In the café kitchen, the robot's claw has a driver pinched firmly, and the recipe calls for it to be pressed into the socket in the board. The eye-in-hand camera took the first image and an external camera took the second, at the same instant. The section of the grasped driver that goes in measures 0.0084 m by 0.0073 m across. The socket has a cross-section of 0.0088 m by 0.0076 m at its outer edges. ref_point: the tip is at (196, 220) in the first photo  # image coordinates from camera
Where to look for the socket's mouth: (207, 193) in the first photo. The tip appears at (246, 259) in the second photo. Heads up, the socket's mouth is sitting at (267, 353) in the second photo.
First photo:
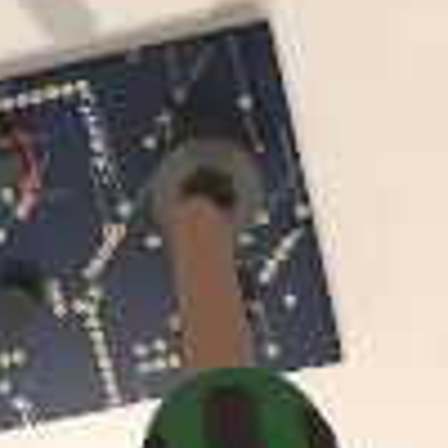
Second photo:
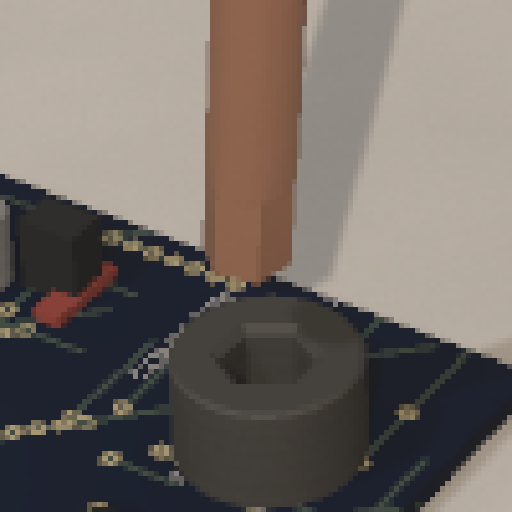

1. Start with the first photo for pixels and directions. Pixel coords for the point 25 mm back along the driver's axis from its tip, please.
(205, 272)
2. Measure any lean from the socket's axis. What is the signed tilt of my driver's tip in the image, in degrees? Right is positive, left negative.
-5°
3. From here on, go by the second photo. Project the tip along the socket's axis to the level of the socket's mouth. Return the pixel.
(250, 352)
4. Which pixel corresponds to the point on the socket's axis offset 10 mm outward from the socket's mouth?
(263, 266)
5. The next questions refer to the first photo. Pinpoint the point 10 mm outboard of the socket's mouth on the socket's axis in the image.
(204, 212)
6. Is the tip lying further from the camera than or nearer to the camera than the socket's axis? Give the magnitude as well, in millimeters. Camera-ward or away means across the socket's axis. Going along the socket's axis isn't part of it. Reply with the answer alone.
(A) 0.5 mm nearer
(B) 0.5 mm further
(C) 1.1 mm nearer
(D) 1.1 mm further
D
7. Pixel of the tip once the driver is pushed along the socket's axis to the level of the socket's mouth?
(199, 199)
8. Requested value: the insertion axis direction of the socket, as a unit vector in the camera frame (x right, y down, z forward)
[0.00, -0.46, 0.89]
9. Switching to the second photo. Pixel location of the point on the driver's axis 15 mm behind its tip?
(252, 128)
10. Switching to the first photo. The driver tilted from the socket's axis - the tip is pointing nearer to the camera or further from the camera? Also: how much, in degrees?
further, 1°
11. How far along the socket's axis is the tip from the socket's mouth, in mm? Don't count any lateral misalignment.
10.7 mm
